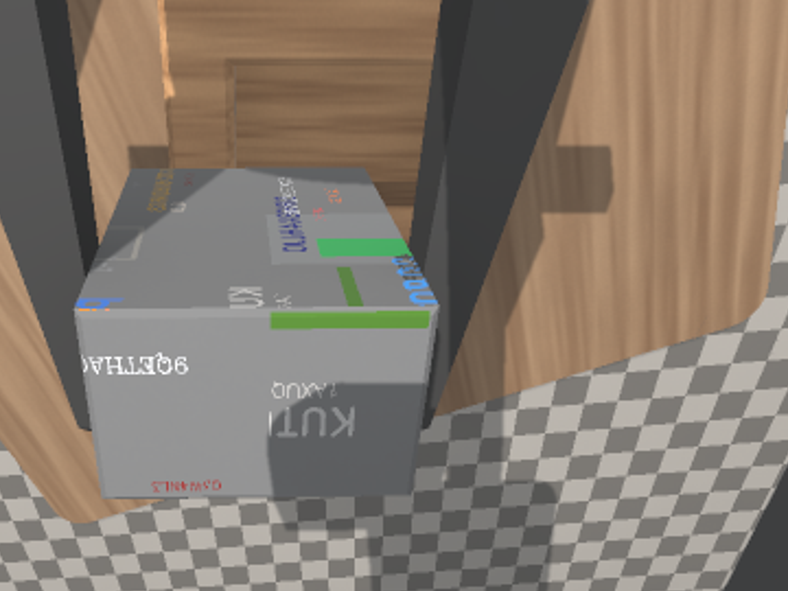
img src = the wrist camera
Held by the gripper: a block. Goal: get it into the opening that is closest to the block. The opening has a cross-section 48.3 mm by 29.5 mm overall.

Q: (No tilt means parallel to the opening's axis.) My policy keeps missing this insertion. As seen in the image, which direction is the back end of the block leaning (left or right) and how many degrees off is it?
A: Right, 2.3 degrees
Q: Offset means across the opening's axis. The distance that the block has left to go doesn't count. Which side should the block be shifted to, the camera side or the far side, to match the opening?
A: The camera side, 6.5 mm.
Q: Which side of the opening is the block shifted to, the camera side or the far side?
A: The far side, 6.5 mm.
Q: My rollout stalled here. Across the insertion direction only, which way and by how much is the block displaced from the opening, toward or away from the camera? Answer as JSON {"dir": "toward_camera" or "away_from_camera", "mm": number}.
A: {"dir": "away_from_camera", "mm": 6.5}
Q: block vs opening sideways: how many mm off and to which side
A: 22.0 mm, left
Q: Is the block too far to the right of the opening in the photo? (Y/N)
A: N
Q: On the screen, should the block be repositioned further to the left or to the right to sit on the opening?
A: It should be repositioned further to the right.
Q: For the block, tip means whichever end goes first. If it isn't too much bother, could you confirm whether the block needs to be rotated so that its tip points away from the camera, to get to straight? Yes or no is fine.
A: No
